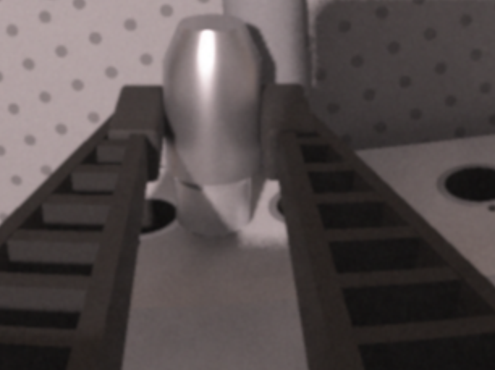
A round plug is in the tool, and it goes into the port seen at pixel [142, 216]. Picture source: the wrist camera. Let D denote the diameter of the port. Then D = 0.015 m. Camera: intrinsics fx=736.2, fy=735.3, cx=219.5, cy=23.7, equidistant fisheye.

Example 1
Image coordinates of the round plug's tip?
x=213, y=224

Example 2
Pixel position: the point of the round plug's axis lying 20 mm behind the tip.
x=212, y=135

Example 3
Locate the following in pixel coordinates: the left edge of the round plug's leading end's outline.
x=187, y=226

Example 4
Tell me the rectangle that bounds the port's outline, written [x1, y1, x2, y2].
[107, 198, 178, 235]

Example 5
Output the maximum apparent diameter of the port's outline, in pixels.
71

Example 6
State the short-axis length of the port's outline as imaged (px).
36

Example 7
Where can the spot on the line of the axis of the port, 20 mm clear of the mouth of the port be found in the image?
x=127, y=131

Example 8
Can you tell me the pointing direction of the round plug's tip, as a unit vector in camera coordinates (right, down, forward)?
[0.00, 0.96, 0.28]

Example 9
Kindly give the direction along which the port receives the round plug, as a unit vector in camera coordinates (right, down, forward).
[0.11, 0.95, 0.29]

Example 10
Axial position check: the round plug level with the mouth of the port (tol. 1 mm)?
yes

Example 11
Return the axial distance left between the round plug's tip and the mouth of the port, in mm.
0.7

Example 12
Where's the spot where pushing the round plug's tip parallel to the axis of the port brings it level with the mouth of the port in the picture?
x=213, y=227

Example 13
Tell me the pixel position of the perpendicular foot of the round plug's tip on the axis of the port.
x=142, y=213

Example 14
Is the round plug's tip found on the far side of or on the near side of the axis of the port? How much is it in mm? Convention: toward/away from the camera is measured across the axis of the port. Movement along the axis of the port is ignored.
9.0 mm to the near side
